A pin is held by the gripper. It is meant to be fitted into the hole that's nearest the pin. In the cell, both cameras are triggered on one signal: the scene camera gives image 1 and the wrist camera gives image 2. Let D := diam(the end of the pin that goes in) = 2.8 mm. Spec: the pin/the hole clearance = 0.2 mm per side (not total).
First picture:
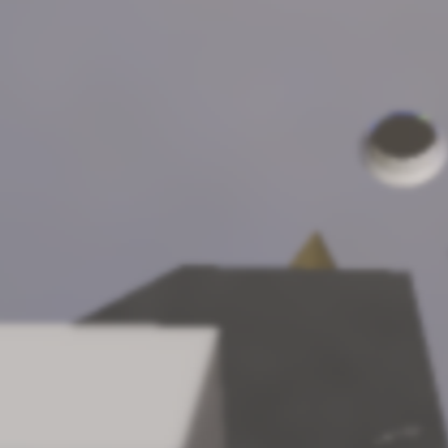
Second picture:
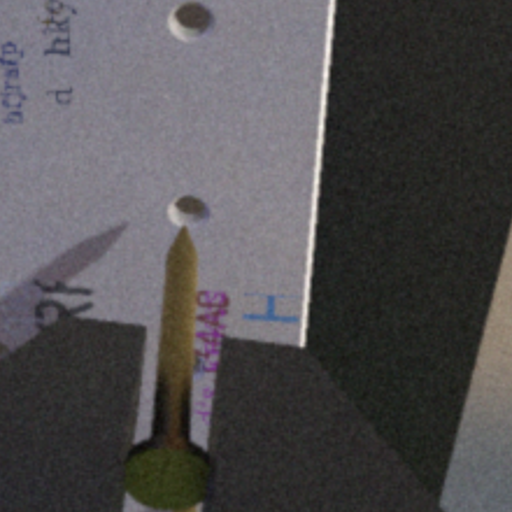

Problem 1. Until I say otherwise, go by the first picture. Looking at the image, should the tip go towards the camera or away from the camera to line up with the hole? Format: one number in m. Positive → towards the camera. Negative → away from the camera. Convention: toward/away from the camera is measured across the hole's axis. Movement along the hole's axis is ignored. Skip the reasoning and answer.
0.0005
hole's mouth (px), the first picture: (403, 148)
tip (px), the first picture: (316, 235)
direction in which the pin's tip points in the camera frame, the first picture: [-0.11, -0.35, 0.93]
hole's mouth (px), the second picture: (189, 212)
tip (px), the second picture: (184, 226)
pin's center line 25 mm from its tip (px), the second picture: (168, 464)
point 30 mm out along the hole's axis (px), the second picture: (156, 482)
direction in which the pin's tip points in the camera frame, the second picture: [0.04, -0.45, 0.89]
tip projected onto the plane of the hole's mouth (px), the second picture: (190, 180)
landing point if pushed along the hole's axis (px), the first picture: (320, 157)
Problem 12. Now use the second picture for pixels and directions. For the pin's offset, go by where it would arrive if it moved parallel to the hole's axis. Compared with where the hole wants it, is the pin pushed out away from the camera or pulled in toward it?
Pulled in
